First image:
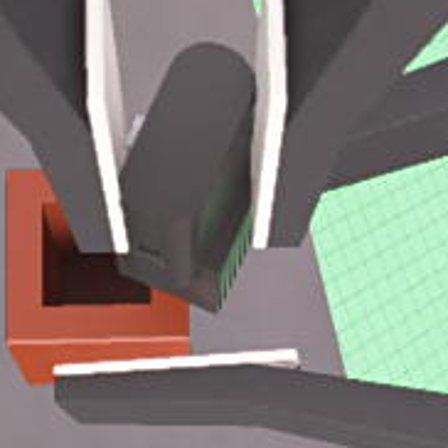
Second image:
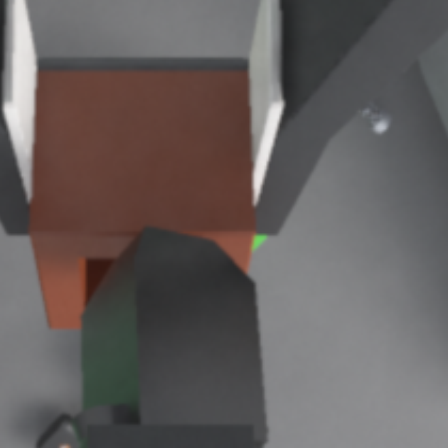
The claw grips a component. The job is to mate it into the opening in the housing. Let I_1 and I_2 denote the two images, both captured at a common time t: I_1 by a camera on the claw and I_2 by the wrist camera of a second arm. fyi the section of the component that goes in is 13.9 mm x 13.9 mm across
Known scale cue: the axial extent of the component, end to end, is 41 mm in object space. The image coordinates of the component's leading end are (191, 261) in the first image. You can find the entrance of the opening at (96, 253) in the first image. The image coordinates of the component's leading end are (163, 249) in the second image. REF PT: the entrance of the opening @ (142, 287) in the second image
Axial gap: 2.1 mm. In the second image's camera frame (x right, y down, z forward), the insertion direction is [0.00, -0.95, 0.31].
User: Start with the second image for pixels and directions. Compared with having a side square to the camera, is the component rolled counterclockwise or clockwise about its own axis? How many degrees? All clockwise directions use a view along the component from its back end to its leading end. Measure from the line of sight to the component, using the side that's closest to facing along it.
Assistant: Clockwise, 27.9 degrees

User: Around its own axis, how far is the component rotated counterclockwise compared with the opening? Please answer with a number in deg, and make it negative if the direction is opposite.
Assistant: -25.4

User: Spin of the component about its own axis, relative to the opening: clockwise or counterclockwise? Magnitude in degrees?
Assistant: Clockwise, 25.4 degrees

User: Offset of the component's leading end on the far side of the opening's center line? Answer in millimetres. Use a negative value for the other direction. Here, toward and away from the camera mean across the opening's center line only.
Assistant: -12.8

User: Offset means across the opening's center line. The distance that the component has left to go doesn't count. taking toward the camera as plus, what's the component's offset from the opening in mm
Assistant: +12.8 mm

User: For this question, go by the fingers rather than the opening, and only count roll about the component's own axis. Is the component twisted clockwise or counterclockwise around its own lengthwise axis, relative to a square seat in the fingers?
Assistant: Clockwise
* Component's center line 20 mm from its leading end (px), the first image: (189, 206)
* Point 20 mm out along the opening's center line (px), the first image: (81, 192)
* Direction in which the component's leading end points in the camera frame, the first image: [0.00, 0.12, 0.99]
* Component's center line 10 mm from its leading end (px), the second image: (167, 333)
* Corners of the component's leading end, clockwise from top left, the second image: (146, 225), (213, 239), (178, 272), (114, 259)
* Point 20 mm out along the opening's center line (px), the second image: (142, 443)
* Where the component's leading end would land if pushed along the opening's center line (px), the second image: (163, 233)
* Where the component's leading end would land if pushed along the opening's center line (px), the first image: (191, 266)
